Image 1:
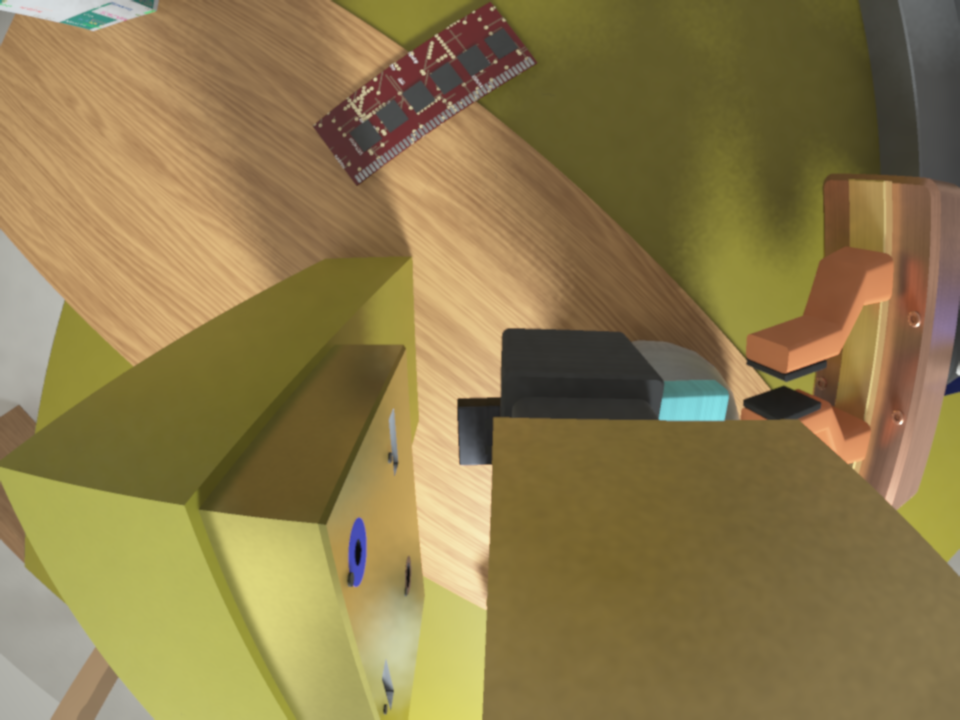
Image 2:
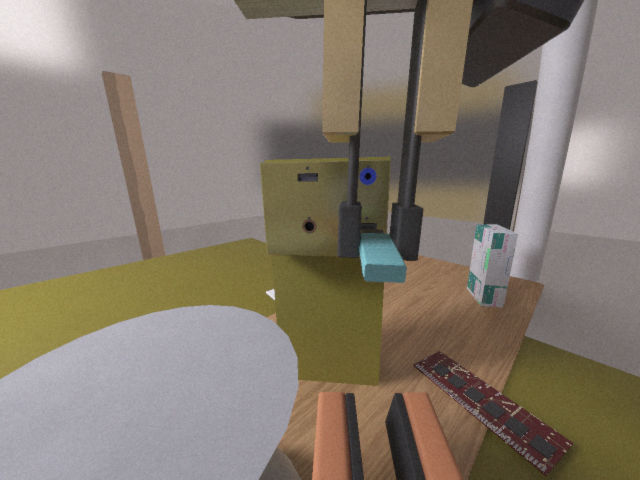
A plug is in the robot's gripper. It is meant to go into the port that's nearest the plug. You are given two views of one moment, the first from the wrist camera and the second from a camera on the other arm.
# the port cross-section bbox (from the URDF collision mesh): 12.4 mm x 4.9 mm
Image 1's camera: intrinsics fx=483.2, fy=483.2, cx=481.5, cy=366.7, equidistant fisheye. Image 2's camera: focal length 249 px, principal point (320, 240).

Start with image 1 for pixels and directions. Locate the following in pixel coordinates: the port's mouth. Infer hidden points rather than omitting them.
(393, 442)

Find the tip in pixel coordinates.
(457, 432)

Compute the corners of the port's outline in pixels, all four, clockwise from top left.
(393, 407), (398, 463), (394, 477), (388, 419)

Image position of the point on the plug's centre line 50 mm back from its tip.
(708, 419)

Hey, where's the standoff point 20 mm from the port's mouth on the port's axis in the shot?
(501, 444)

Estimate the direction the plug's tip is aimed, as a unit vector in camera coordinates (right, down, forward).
[-1.00, 0.03, -0.03]

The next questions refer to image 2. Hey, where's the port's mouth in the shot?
(366, 226)

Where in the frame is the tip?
(371, 232)

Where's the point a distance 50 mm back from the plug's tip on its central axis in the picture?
(384, 271)

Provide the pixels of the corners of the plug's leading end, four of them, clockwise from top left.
(360, 228), (382, 229), (381, 236), (360, 236)

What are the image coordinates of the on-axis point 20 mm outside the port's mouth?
(368, 234)

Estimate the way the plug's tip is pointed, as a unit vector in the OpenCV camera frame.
[0.10, -0.32, 0.94]

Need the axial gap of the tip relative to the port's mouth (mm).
12.0 mm

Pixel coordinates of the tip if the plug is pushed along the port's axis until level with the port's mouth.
(369, 228)

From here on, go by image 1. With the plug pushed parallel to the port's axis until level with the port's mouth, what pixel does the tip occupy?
(393, 430)

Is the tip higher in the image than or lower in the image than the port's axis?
higher

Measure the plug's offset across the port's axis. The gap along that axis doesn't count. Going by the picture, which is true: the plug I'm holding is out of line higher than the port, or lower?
higher

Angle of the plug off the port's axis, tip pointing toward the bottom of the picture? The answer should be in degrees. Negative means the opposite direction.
2

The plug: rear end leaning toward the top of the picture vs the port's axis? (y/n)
yes

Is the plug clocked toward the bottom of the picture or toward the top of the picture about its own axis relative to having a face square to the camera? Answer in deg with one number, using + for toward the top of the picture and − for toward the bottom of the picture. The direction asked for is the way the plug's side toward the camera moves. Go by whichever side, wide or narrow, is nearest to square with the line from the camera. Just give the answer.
-27

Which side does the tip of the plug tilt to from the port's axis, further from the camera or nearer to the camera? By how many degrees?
nearer, 2°

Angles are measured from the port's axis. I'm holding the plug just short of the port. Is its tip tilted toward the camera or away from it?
Toward the camera.

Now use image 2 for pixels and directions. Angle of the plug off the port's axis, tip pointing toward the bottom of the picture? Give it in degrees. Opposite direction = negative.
-3

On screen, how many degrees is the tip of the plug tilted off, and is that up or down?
3°, up

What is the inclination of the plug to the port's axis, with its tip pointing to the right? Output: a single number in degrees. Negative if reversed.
-1

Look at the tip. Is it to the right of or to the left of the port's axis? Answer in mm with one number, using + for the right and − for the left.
2.1
